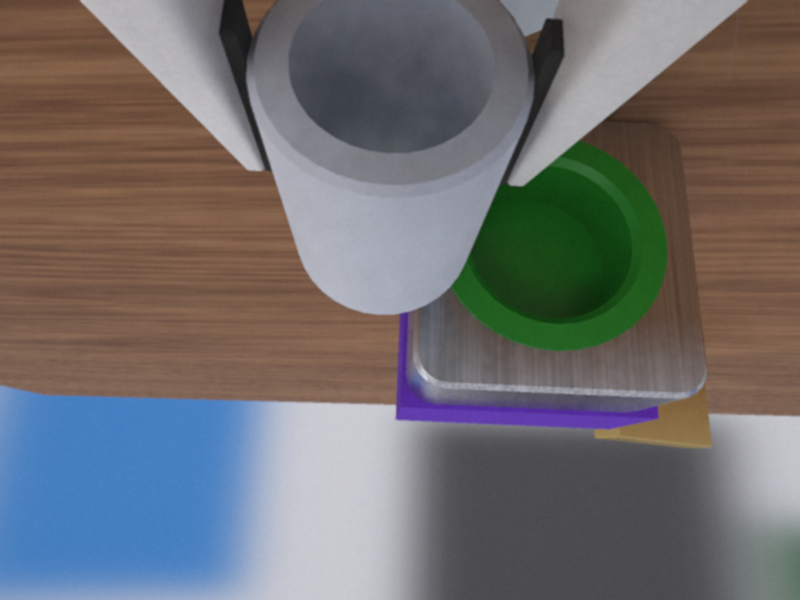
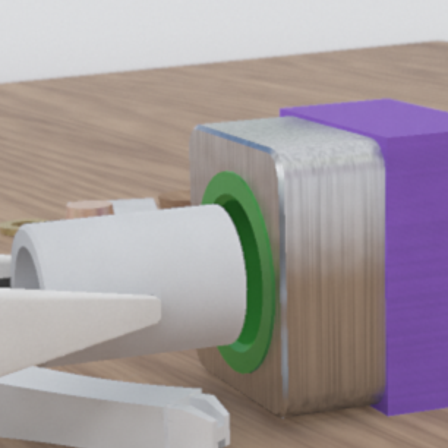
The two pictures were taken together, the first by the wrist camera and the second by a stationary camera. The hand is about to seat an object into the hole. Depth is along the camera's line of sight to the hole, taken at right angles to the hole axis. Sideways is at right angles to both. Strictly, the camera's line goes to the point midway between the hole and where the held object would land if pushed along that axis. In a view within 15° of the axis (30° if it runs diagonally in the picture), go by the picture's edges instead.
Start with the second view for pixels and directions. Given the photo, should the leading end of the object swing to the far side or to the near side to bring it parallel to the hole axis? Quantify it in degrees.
0°
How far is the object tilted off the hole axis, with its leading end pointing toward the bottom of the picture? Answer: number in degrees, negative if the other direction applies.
0
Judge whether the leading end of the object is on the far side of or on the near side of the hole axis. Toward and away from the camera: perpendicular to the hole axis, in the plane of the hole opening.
near side
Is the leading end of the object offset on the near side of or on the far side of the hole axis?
near side
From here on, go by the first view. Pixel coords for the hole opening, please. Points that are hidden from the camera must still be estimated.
(552, 235)
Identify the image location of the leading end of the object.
(383, 231)
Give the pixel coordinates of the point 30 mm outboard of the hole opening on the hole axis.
(592, 182)
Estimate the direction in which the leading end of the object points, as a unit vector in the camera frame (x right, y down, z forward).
[-0.05, 0.30, 0.95]
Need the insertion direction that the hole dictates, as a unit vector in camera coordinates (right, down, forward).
[-0.04, 0.30, 0.95]
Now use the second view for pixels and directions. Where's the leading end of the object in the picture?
(220, 274)
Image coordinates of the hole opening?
(232, 273)
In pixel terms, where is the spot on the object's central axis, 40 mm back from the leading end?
(85, 290)
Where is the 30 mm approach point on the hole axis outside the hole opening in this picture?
(141, 284)
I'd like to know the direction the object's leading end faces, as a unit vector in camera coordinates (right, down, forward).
[0.95, -0.14, 0.29]
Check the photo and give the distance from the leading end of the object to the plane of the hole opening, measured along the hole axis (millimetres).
22 mm
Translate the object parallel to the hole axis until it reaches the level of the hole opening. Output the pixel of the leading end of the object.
(290, 266)
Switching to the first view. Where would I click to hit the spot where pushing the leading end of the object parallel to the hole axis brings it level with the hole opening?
(382, 264)
